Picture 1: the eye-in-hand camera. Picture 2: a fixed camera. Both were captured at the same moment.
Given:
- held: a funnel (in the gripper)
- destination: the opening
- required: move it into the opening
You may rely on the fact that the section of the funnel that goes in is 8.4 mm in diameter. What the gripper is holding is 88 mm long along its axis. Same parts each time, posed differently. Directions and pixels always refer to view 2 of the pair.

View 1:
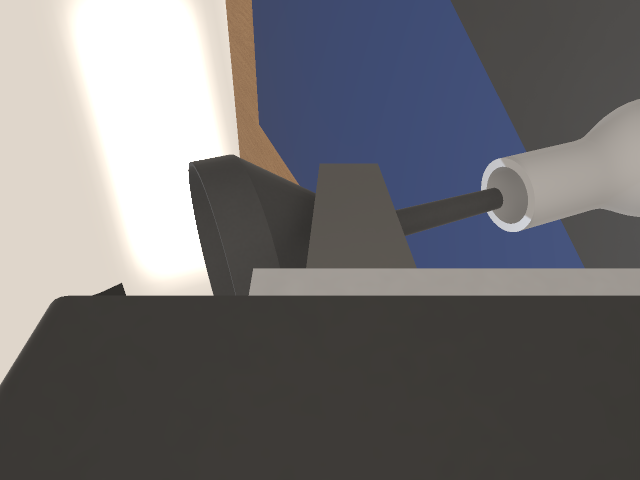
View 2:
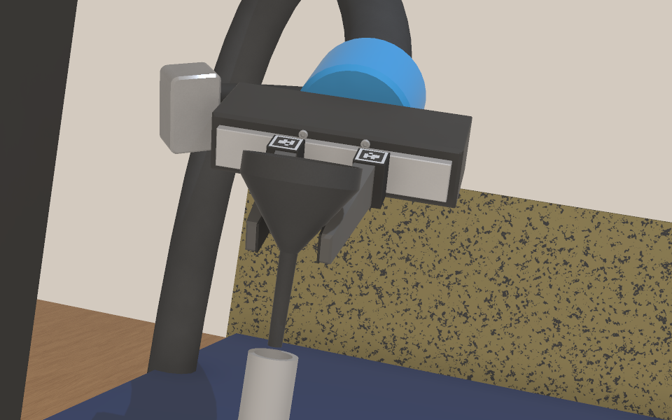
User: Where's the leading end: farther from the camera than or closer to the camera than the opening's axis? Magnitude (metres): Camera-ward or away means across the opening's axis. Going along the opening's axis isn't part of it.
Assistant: 0.000 m
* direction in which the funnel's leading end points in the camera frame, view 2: [-0.15, 0.99, 0.06]

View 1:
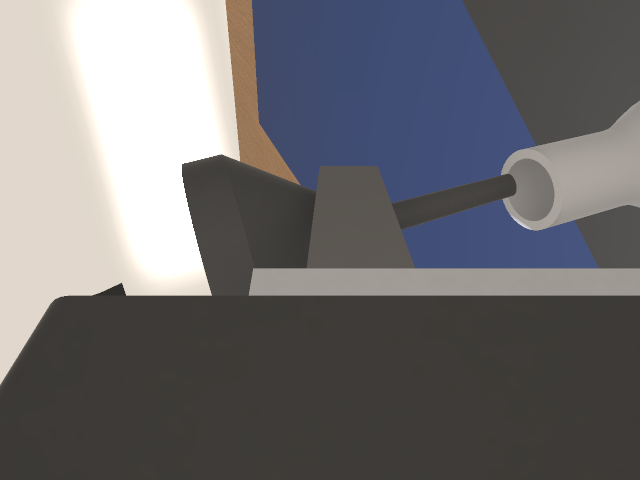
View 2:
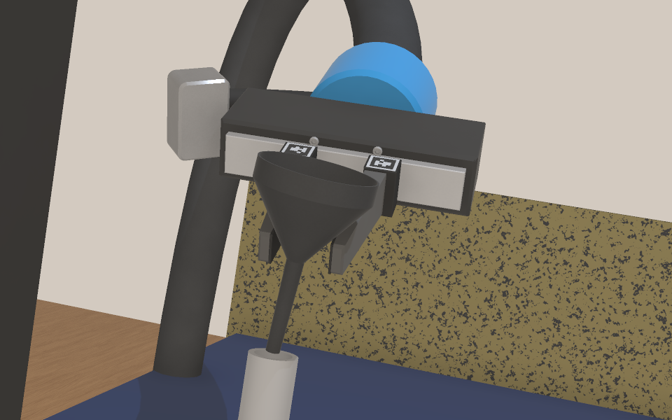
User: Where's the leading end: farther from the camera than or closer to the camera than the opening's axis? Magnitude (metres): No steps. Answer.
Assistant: closer, 0.005 m
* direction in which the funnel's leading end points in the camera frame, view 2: [-0.25, 0.95, 0.18]

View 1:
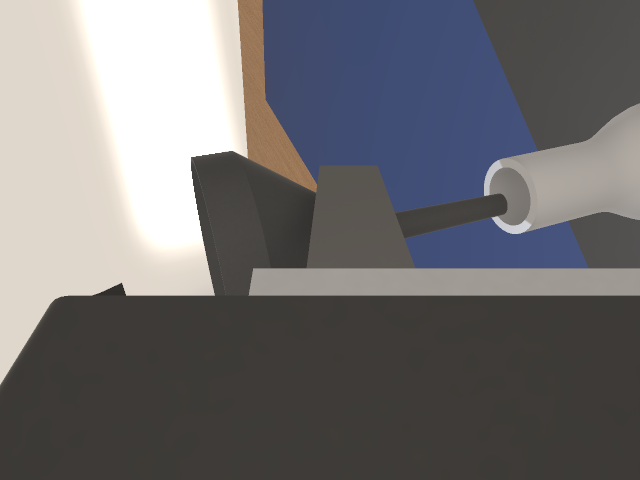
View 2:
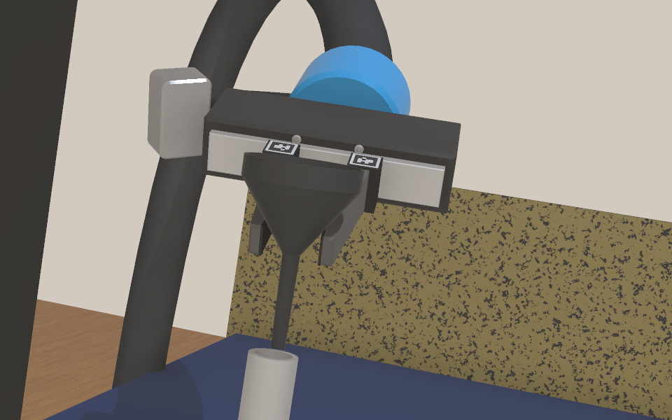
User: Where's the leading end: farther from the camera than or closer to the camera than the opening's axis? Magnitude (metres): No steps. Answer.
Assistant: farther, 0.001 m
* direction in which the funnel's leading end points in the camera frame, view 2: [-0.15, 0.98, 0.09]

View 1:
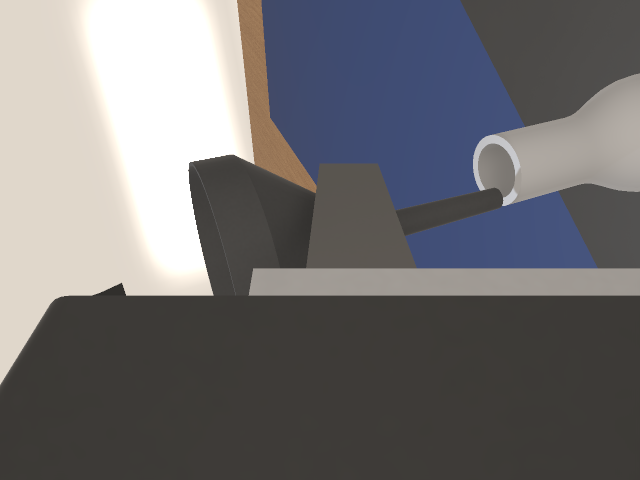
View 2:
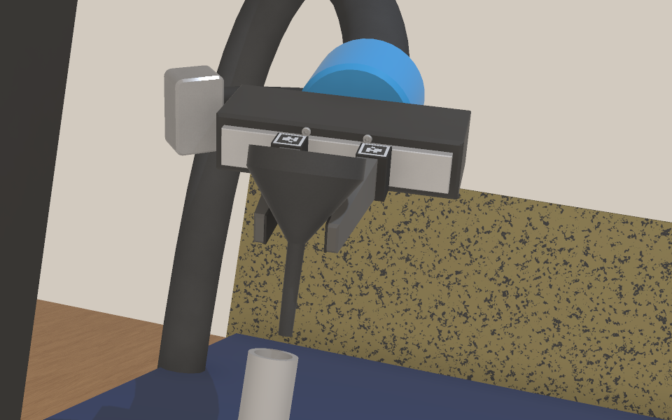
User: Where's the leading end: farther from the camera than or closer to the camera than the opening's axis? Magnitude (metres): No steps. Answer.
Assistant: farther, 0.010 m
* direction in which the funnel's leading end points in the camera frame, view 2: [-0.12, 0.99, 0.04]
